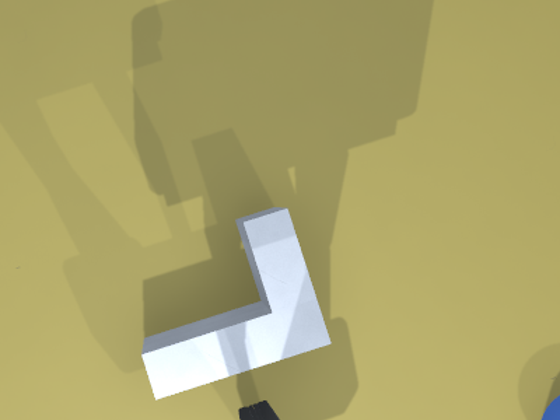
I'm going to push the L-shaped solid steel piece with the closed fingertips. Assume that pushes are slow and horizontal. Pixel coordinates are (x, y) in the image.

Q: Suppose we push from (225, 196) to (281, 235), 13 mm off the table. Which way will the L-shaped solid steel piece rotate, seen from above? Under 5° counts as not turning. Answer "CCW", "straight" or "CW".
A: CW
